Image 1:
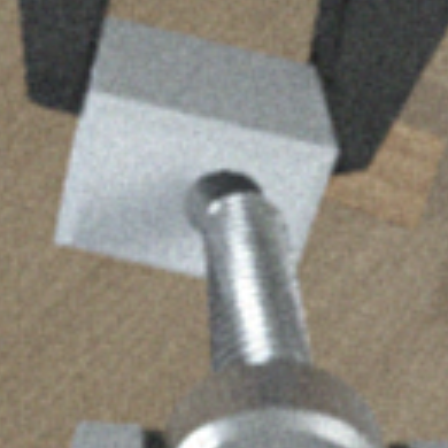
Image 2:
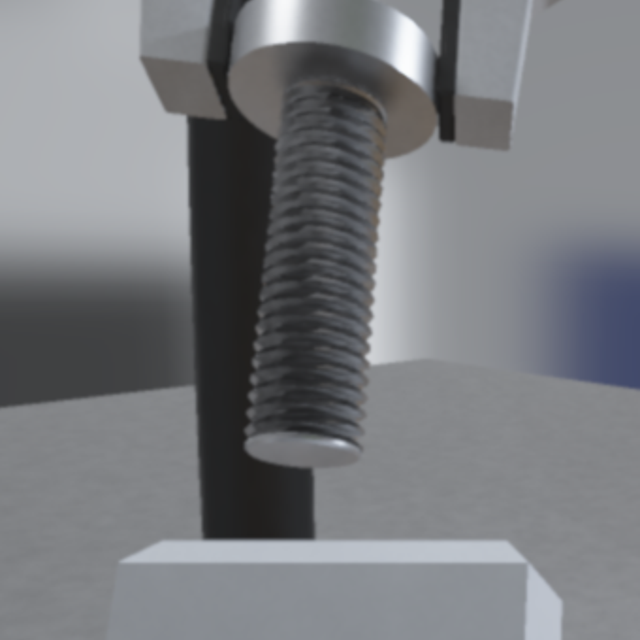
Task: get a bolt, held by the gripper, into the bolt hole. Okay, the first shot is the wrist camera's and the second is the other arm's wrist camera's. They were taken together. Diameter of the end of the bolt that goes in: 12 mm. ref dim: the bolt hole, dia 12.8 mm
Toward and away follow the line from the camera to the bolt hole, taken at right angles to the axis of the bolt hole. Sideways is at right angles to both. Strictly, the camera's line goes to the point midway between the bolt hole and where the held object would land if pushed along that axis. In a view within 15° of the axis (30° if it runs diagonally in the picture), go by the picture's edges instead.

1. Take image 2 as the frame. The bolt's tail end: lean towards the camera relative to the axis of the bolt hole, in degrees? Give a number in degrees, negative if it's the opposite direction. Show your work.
Tip at (304, 455)
30 mm back along its center line: (327, 197)
If it were straight, that would be at (331, 201)
The difference has a component of 2.7 px nearer to the camera
At about 4.4 px/mm, that's 2.7 / 4.4 = 0.6 mm
Its tail end leans asin(0.6 / 30) = 1° that way, so its tip points further from the camera
Answer: 1
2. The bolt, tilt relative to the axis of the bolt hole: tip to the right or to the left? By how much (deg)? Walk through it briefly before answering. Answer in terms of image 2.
Tip at (304, 455)
30 mm back along its center line: (327, 197)
If it were straight, that would be at (331, 201)
The difference has a component of 4.4 px to the left
At about 9.48 px/mm, that's 4.4 / 9.48 = 0.5 mm
Its tail end leans asin(0.5 / 30) = 1° that way, so its tip points to the right
Answer: Right, 1°
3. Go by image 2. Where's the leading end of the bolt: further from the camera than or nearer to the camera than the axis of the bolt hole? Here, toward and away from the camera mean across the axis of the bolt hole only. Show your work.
Image 2: tip at (304, 455), bolt hole at (320, 558)
Image 1: tip at (244, 226), bolt hole at (225, 206)
Let g be the gap along the axis, d the offset away from image 2's camera, and s the offset to the right in image 2
s ≈ -2.6 mm
In image 2 it looks 10.6 mm out along the axis: 0.99 g - 0.16 d = 10.6
In image 1 it looks 3.0 mm out along the axis: 0.54 g + 0.84 d + 0.04 s = 3.0
Solving: g = 10.2 mm, d = -2.9 mm
Answer: Nearer
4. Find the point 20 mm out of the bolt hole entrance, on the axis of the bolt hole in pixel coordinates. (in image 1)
(231, 289)
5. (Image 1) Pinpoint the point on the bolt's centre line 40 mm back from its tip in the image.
(270, 437)
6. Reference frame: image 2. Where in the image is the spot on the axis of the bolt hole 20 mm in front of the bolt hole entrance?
(338, 381)
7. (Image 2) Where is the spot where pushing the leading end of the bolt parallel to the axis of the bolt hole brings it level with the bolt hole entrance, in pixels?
(293, 552)
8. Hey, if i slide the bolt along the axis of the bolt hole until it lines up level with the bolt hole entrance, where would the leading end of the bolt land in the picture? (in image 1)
(241, 187)
